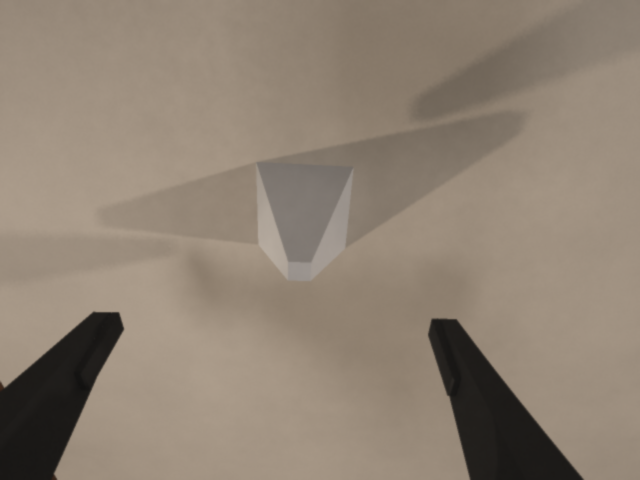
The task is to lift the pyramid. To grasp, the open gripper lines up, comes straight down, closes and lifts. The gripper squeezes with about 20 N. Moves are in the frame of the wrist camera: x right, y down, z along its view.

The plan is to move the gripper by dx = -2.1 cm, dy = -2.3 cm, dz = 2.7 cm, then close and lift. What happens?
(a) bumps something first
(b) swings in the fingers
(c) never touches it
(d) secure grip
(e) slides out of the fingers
d

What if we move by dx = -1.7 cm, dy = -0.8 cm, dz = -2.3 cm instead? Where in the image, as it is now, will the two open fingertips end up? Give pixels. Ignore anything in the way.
(9, 304) and (387, 312)

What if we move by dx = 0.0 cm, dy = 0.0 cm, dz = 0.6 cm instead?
(131, 316) and (424, 322)

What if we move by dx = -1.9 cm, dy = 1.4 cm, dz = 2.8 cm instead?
(107, 343) and (359, 347)

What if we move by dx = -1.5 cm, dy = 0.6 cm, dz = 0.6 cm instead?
(85, 333) and (378, 339)
